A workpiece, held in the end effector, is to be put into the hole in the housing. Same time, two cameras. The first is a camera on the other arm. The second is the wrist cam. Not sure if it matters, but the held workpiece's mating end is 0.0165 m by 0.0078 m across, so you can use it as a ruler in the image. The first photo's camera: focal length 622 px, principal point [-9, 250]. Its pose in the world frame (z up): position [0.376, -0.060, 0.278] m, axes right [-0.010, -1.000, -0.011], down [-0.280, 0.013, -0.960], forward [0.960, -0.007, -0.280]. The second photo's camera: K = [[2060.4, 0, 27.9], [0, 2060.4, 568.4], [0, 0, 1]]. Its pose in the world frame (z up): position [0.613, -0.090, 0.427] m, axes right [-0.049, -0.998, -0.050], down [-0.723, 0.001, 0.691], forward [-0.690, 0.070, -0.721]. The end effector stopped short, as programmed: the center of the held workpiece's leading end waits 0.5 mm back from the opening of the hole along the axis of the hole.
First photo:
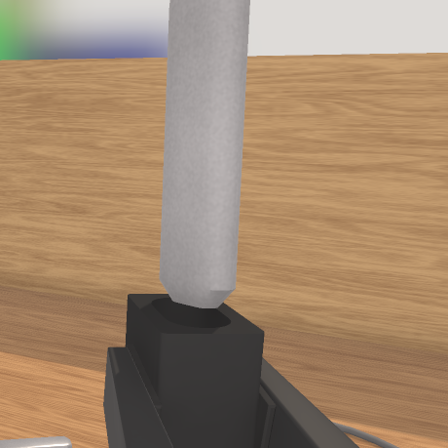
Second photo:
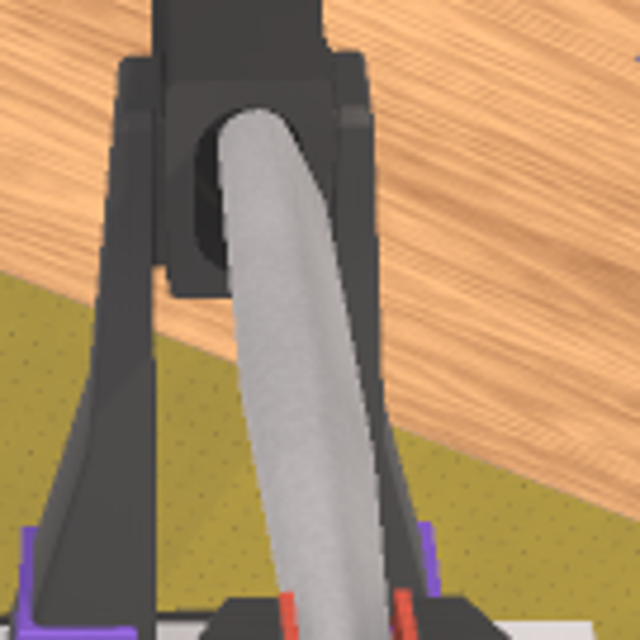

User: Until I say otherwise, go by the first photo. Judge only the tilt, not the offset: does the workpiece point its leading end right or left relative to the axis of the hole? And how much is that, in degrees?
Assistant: right, 1°

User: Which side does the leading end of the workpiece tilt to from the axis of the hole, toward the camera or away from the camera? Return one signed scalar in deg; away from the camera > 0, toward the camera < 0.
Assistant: -4

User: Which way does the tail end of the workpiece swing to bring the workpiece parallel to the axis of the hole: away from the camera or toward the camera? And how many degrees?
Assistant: toward, 4°

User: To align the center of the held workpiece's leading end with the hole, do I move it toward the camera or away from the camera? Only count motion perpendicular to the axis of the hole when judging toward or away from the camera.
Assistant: toward

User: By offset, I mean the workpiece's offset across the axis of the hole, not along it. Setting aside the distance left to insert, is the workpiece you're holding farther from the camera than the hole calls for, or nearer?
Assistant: Farther

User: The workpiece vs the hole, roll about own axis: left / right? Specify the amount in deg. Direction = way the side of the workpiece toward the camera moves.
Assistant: right, 27°

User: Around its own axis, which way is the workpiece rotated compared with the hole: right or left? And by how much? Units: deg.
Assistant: right, 27°
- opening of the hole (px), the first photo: [189, 311]
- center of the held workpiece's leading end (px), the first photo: [194, 303]
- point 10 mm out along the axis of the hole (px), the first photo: [192, 259]
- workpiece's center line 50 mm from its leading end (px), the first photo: [206, 37]
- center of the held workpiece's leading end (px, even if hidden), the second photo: [270, 164]
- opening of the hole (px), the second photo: [248, 193]
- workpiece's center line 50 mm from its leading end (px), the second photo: [302, 388]
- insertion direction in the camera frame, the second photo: [0.04, -0.62, 0.79]
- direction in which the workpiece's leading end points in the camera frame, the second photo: [0.04, -0.56, 0.83]
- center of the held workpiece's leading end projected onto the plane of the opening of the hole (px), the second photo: [270, 162]
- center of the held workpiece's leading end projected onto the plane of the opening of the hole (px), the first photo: [194, 306]
